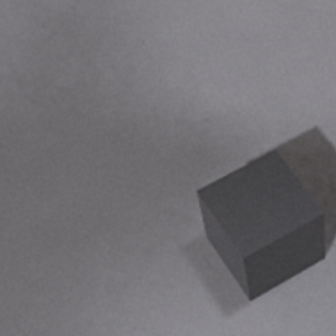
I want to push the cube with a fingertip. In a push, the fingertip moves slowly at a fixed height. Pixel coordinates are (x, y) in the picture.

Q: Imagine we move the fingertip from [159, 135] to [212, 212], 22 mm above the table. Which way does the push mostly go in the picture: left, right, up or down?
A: down

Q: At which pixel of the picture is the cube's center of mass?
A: [262, 225]

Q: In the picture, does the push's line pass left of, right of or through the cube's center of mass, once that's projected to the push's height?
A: Left of it

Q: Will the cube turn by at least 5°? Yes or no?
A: Yes
